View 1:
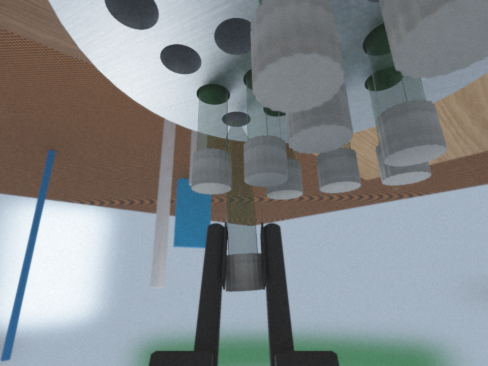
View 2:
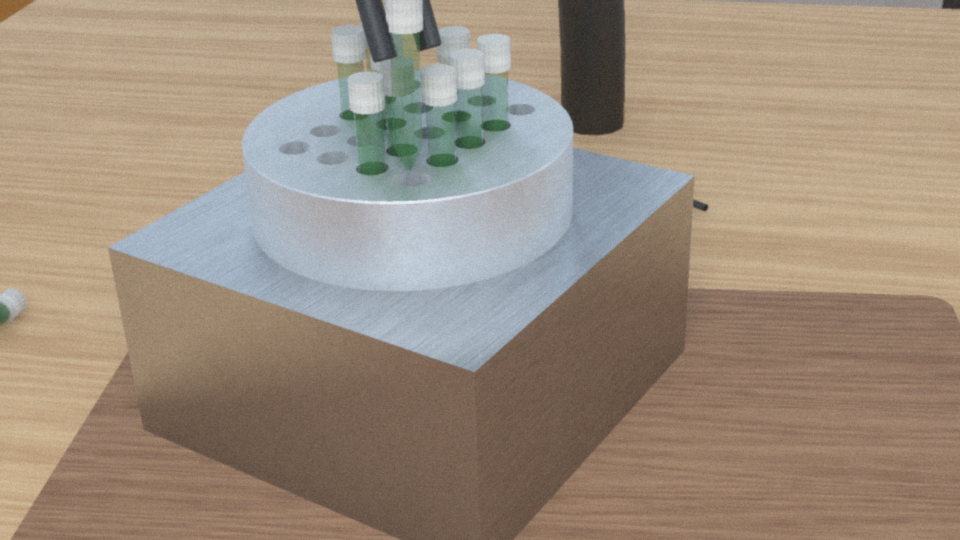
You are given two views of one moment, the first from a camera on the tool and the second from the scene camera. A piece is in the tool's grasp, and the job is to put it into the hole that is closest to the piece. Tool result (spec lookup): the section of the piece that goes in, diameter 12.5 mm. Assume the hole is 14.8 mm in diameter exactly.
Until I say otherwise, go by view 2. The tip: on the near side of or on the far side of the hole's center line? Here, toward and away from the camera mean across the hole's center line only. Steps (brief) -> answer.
View 2: tip at [408, 169], hole at [413, 179]
View 1: tip at [235, 122], hole at [236, 119]
Let g be the gap along the axis, d the offset away from view 2's camera, and s the offset to the right in view 2
s ≈ -1.7 mm
In view 2 it looks 4.4 mm out along the axis: 0.9 g + 0.43 d = 4.4
In view 1 it looks 1.4 mm out along the axis: 0.85 g - 0.47 d + 0.23 s = 1.4
Solving: g = 3.6 mm, d = 2.7 mm
So: far side
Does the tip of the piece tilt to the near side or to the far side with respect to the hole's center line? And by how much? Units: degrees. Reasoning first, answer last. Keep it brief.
If it were straight, the piece would be seen about 65° from end-on
It's seen about 67° from end-on
Its back end leans 67 - 65 = 2° to the far side, so its tip points to the near side
So: near side, 2°
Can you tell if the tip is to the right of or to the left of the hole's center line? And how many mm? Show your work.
Tip at [408, 169], hole at [413, 179]
Gap along the axis ≈ 3.6 mm
Pushed straight in, it lands at [409, 176]
Its miss has a component of 3.9 px left
Scale that way ≈ 2.27 px/mm
Offset = 3.9 / 2.27 = 1.7 mm
So: left, 1.7 mm
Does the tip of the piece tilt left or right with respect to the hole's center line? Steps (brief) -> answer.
Tip at [408, 169]
50 mm back along its center line: [405, 60]
If it were straight, that would be at [402, 61]
The difference has a component of 3.2 px right
At about 2.37 px/mm, that's 3.2 / 2.37 = 1.4 mm
Its back end leans asin(1.4 / 50) = 2° that way, so its tip points left
So: left
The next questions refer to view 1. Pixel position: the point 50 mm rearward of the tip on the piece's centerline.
[241, 222]
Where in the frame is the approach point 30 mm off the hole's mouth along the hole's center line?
[237, 174]
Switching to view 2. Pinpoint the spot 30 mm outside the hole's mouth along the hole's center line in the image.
[409, 115]
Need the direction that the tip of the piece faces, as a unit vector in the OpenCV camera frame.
[0.00, 0.89, 0.46]
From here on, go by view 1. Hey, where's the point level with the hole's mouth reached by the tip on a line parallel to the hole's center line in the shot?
[235, 116]
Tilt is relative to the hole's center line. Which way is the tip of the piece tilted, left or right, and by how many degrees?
Left, 2 degrees
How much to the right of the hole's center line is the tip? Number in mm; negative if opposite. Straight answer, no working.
-0.3
